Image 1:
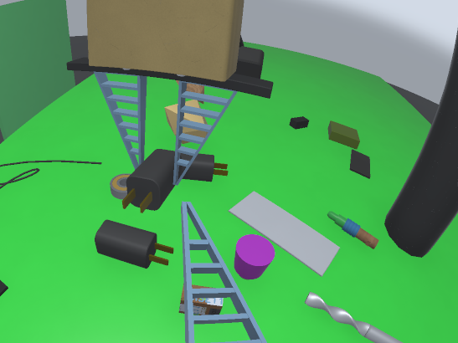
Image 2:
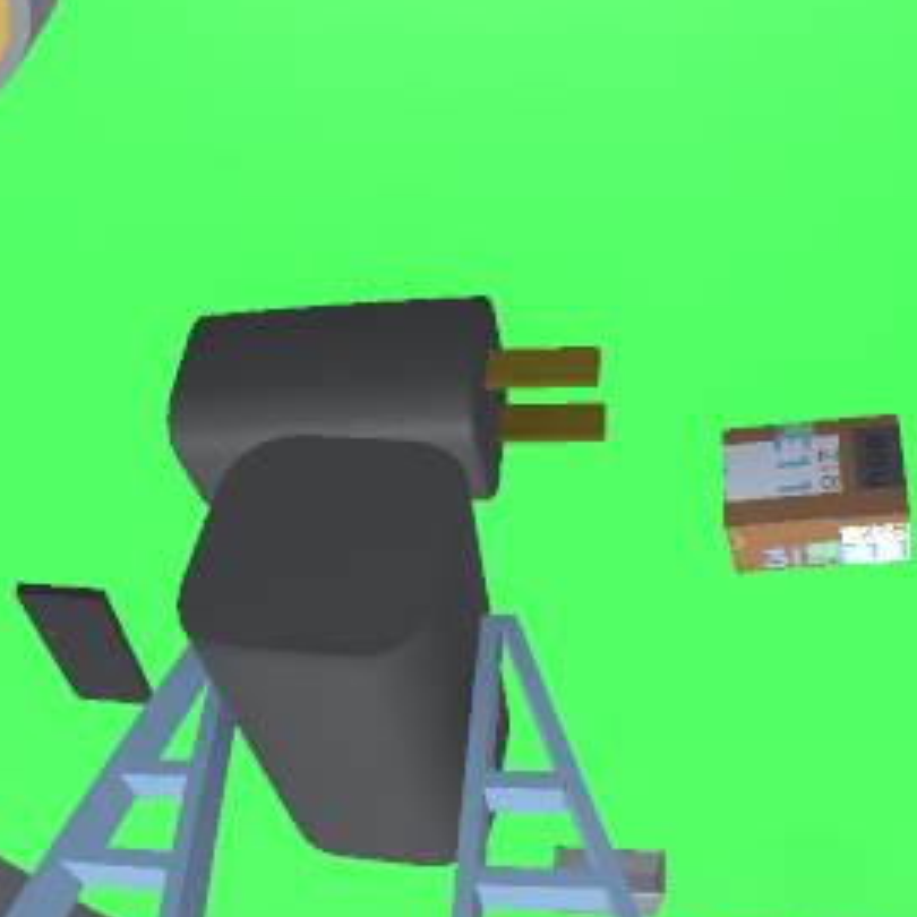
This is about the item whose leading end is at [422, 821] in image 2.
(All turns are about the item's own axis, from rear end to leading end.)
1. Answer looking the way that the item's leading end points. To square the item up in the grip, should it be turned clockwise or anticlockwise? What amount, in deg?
Anticlockwise, 5°
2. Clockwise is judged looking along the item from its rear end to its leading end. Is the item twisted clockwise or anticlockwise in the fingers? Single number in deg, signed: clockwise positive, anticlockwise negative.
5
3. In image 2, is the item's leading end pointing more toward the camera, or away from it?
Away
